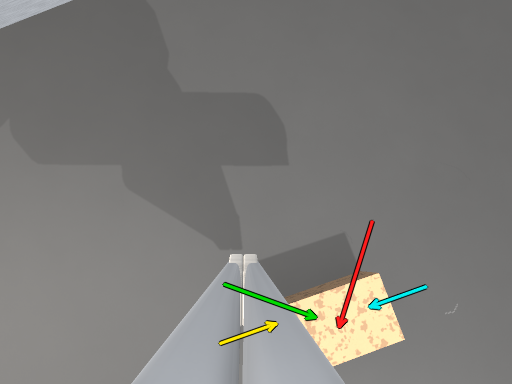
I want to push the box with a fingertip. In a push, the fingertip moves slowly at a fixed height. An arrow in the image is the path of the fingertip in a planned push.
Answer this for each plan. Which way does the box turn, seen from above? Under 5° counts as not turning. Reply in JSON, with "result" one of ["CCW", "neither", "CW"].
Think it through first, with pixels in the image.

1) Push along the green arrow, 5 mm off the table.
Center of mass: [324, 321]
Path: [224, 284] to [315, 317]
The line of the push goes through the center of mass.
The fingertip meets that side 53° from head-on, so it slides along it, and the force ends up right of the center of mass.
That turns it counterclockwise.
Answer: {"result": "CCW"}
